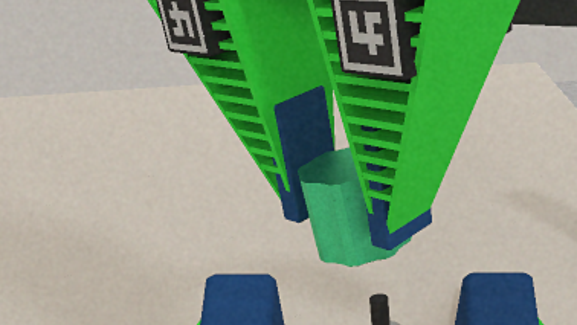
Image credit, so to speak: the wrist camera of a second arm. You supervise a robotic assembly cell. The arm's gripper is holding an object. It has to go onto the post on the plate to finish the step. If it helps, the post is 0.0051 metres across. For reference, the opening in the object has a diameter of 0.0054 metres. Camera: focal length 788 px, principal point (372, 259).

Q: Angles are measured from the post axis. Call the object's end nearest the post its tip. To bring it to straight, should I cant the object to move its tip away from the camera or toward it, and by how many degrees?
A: Tip toward the camera, 2.6°

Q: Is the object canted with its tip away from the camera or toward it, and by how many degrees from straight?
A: Tip away from the camera, 2.6°

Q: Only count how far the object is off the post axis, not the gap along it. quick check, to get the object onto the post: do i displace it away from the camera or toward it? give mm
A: toward the camera, 3 mm

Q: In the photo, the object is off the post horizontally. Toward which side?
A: The left side

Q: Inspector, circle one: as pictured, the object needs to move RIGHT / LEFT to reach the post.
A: Right

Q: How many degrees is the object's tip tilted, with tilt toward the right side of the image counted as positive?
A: 6.8°

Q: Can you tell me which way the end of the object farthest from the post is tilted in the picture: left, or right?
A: Left
